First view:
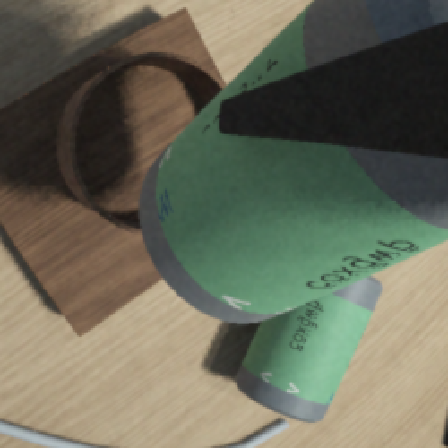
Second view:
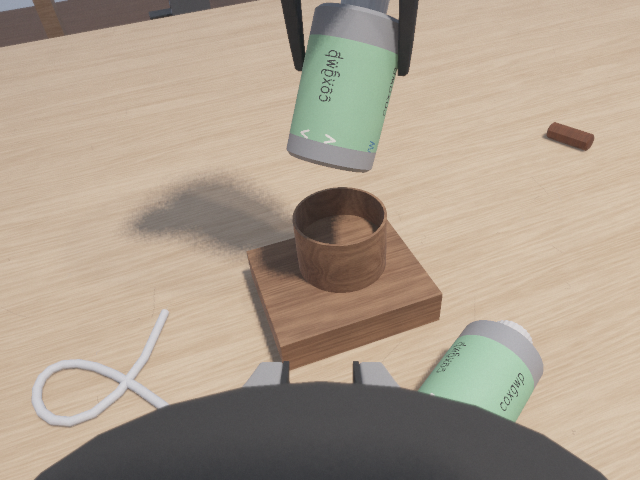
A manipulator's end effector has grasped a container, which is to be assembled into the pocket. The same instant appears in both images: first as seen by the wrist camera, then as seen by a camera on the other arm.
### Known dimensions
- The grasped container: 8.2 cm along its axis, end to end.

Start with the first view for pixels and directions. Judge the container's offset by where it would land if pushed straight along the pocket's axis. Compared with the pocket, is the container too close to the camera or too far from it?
Too far
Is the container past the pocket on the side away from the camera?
Yes
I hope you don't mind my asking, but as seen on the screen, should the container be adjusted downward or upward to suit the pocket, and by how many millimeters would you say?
Upward, 18.3 mm
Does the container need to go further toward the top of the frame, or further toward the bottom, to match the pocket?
Further toward the top
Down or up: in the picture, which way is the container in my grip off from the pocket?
down
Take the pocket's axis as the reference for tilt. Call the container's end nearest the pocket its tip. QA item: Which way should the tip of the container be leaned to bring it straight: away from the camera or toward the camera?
The tip should be leaned 6° away from the camera.
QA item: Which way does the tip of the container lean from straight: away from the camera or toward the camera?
The tip leans 6° toward the camera.
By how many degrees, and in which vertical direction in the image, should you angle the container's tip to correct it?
30° up
